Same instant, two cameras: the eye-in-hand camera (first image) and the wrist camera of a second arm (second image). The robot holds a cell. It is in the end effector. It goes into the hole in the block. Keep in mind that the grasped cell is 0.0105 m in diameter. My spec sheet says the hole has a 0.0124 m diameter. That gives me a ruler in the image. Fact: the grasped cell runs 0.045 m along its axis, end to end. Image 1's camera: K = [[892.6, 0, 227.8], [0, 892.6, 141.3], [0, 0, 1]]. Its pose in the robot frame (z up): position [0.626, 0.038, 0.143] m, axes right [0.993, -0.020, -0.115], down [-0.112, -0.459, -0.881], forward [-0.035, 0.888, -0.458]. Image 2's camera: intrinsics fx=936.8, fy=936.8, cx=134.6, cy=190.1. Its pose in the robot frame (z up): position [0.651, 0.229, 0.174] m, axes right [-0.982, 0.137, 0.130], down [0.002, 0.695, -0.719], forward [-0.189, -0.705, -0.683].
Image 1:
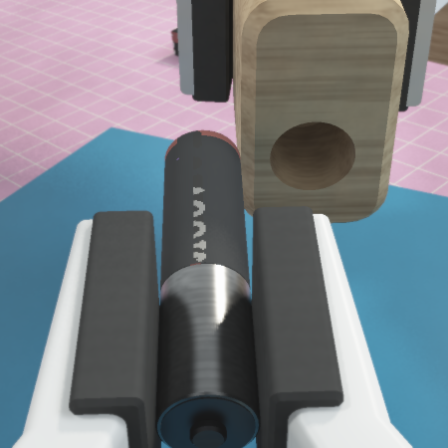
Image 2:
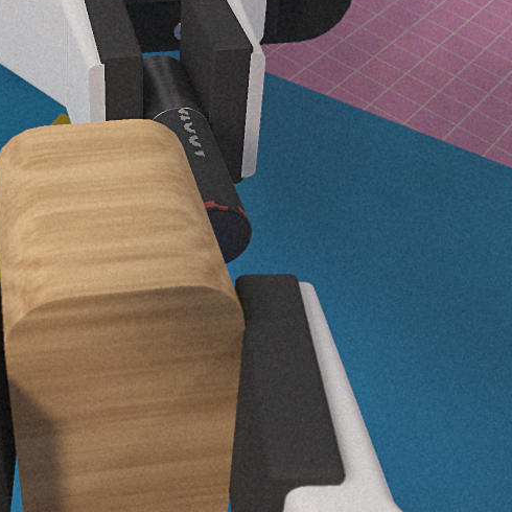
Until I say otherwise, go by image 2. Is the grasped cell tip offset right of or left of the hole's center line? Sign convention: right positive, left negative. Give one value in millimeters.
15.9

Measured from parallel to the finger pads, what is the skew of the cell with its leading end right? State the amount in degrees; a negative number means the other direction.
0
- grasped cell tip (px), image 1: (202,159)
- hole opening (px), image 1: (312,157)
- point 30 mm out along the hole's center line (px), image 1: (341,313)
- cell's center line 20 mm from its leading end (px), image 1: (204,259)
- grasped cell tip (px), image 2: (214,239)
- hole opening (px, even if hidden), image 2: (99,278)
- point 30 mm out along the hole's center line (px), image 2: (76,153)
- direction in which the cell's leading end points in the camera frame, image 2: [0.15, 0.57, -0.80]
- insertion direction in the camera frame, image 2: [0.15, 0.57, -0.80]
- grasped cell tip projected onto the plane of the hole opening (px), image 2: (219,252)
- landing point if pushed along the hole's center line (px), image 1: (202,146)

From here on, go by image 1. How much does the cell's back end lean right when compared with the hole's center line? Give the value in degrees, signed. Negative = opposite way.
0
